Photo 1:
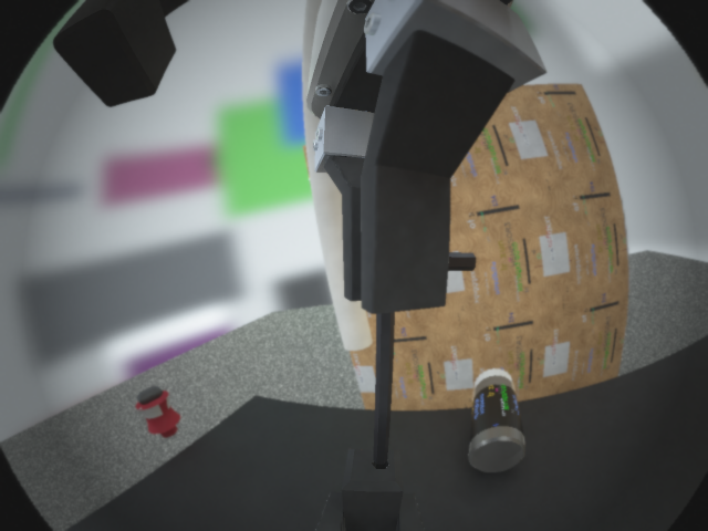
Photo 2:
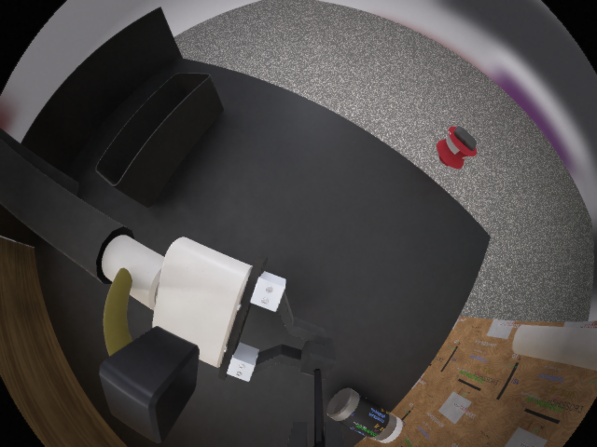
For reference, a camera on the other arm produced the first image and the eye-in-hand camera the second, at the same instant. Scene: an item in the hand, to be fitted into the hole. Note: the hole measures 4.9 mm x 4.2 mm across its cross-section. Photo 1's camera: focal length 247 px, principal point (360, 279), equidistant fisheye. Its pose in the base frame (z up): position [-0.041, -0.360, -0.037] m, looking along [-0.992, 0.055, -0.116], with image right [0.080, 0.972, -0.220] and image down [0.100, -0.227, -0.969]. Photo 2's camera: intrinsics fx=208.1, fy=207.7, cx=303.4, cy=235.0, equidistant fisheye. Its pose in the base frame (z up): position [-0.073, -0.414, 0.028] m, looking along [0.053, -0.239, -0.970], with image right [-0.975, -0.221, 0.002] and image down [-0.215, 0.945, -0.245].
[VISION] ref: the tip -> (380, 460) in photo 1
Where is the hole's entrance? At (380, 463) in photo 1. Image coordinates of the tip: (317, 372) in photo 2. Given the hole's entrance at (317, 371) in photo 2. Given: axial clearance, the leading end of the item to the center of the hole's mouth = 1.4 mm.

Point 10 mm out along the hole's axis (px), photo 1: (382, 440)
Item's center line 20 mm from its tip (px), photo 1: (382, 408)
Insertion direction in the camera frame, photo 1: [0.01, 0.99, 0.10]
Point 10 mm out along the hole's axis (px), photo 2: (317, 381)
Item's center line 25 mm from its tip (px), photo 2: (318, 399)
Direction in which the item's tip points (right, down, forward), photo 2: [0.04, 0.03, 1.00]
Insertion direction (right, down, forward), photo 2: [0.05, 0.04, 1.00]
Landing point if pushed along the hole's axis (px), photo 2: (317, 371)
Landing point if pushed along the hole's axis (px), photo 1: (380, 463)

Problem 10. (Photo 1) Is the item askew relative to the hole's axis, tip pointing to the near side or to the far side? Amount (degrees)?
0.4° to the near side

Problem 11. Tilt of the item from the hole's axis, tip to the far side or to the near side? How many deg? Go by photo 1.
0.4° to the near side

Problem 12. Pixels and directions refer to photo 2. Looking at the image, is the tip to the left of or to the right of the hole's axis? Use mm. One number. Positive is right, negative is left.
0.2
